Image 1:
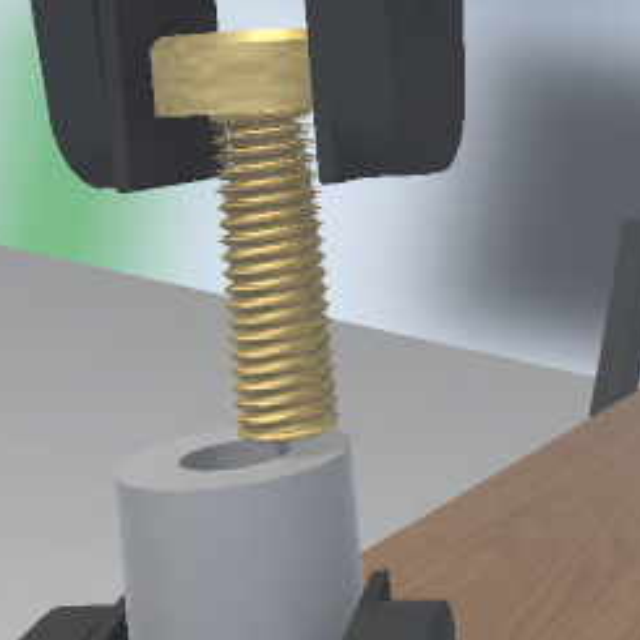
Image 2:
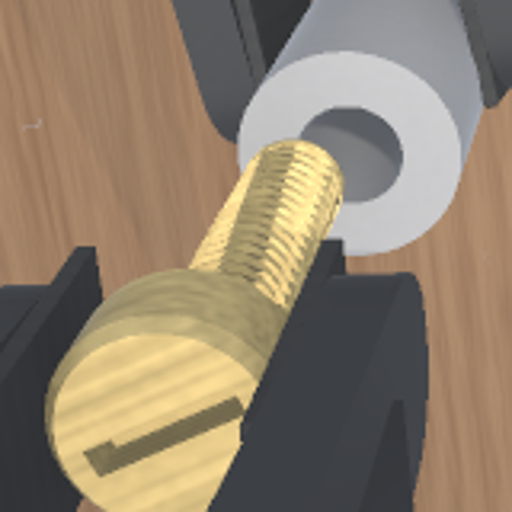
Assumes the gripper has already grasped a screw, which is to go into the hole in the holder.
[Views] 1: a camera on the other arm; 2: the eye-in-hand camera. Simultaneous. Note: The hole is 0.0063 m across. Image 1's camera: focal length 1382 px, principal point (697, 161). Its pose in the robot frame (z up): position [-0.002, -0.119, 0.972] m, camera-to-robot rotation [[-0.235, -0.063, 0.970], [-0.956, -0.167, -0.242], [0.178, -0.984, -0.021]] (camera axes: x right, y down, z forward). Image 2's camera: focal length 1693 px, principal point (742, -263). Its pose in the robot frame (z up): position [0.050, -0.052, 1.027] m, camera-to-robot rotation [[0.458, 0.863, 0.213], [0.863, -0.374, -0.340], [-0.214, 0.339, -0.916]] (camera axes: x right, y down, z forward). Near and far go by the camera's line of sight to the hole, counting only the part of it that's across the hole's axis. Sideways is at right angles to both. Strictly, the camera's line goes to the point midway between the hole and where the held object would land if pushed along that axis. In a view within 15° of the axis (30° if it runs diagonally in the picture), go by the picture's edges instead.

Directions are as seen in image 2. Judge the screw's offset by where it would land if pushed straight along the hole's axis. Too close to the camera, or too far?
Too far.

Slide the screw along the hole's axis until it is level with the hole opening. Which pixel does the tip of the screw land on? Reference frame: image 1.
(290, 449)

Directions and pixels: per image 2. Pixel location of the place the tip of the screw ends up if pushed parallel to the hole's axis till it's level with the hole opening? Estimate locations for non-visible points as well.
(301, 172)

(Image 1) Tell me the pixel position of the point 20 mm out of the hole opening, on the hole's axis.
(206, 115)

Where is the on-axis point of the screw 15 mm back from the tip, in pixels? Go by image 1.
(267, 177)

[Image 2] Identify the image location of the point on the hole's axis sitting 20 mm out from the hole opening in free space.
(256, 354)

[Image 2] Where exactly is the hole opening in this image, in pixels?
(349, 155)

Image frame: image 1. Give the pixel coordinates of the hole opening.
(235, 454)

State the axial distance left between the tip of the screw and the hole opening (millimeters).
1

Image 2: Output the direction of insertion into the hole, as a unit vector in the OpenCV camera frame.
[0.00, -0.24, 0.97]

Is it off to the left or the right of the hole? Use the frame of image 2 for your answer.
left

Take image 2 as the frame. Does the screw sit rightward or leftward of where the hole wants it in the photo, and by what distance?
Leftward, 2 mm

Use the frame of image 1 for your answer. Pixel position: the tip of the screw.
(288, 429)

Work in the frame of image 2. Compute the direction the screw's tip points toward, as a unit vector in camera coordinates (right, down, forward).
[0.00, -0.23, 0.97]

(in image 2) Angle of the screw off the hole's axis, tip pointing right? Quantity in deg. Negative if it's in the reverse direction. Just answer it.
0

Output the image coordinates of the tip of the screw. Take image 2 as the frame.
(296, 182)

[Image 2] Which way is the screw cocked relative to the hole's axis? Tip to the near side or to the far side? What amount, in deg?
0 degrees
